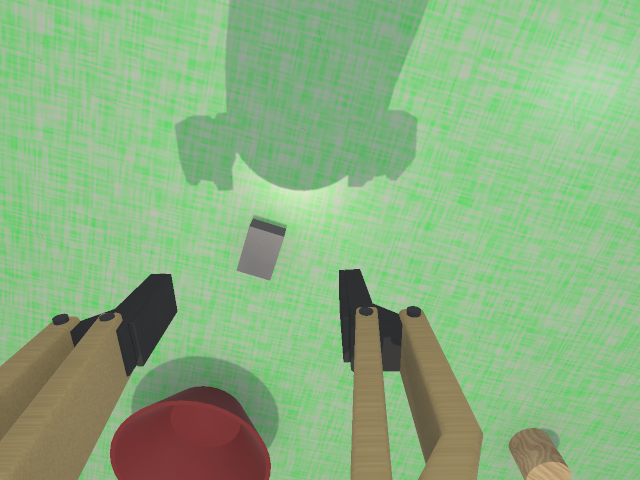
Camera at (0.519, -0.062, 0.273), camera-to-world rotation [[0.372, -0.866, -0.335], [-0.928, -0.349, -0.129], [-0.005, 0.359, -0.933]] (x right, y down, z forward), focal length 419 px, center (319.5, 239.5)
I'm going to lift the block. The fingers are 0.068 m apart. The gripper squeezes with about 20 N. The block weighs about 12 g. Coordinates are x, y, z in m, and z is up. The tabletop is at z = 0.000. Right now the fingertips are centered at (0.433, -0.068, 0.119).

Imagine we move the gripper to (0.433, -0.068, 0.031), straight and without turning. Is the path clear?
Yes
